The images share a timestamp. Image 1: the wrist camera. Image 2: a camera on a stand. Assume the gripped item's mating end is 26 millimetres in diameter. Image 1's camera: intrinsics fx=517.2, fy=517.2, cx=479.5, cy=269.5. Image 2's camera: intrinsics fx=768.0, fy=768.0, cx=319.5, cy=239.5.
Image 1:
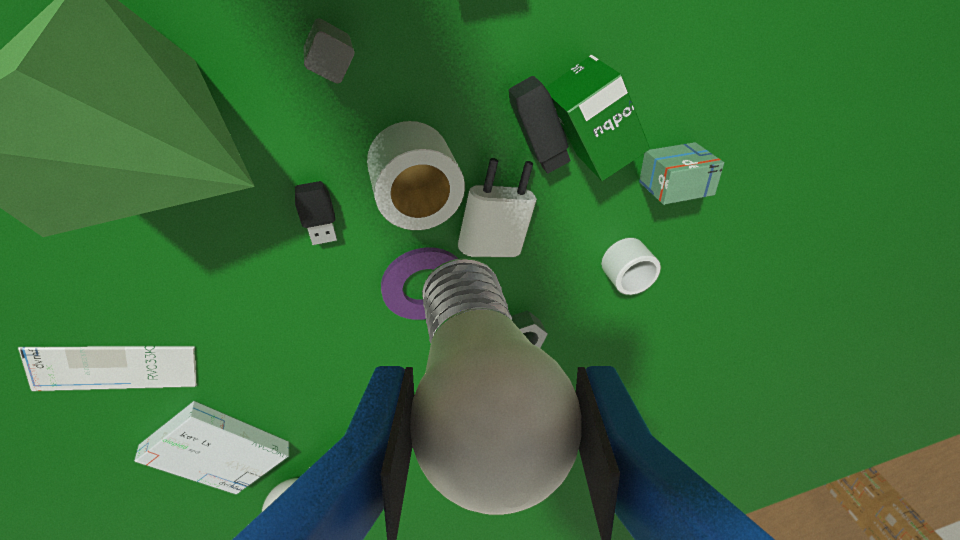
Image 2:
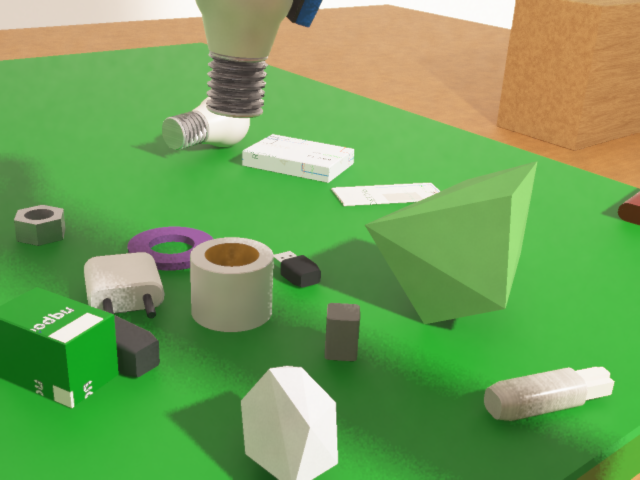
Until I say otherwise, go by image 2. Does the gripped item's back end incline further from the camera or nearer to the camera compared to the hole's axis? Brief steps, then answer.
If it were straight, the gripped item would be seen about 75° from end-on
It's seen about 76° from end-on
Its back end leans 76 - 75 = 1° further from the camera, so its leading end points nearer to the camera
=> Further

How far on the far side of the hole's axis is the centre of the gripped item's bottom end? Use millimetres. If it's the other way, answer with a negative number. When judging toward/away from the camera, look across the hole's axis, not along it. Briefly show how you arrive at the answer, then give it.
Image 2: leading end at (234, 111), hole at (232, 254)
Image 1: leading end at (459, 287), hole at (420, 192)
Let g be the gap along the axis, d the offset away from image 2's camera, and s the offset to the right in image 2
s ≈ 1.0 mm
In image 2 it looks 63.2 mm out along the axis: 0.9 g + 0.44 d = 63.2
In image 1 it looks 0.9 mm across the axis (right is positive): -0.63 d - 0.77 s = 0.9
Solving: g = 71.5 mm, d = -2.7 mm
=> -2.7

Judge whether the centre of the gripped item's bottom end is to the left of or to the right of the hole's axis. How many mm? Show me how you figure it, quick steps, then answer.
Leading end at (234, 111), hole at (232, 254)
Gap along the axis ≈ 71.5 mm
Pushed straight in, it lands at (234, 256)
Its miss has a component of 2.1 px to the right
Scale that way ≈ 2.09 px/mm
Offset = 2.1 / 2.09 = 1.0 mm
=> Right, 1.0 mm

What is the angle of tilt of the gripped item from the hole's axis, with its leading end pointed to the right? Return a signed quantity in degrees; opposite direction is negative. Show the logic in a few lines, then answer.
Leading end at (234, 111)
30 mm back along its center line: (239, 42)
If it were straight, that would be at (234, 42)
The difference has a component of 4.9 px to the right
At about 2.36 px/mm, that's 4.9 / 2.36 = 2.1 mm
Its back end leans asin(2.1 / 30) = 4° that way, so its leading end points to the left
=> -4
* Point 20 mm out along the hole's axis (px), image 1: (429, 215)
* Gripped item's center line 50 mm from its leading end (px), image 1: (492, 409)
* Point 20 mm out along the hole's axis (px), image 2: (232, 216)
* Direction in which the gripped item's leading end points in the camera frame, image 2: [-0.11, 0.92, 0.39]
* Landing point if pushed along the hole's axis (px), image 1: (420, 186)

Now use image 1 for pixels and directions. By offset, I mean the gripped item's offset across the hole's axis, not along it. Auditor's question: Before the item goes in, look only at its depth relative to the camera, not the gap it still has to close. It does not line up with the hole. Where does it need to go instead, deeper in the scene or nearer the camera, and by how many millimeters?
Deeper in the scene, 2.7 mm

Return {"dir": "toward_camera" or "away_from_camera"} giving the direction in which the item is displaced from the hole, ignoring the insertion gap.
{"dir": "toward_camera"}
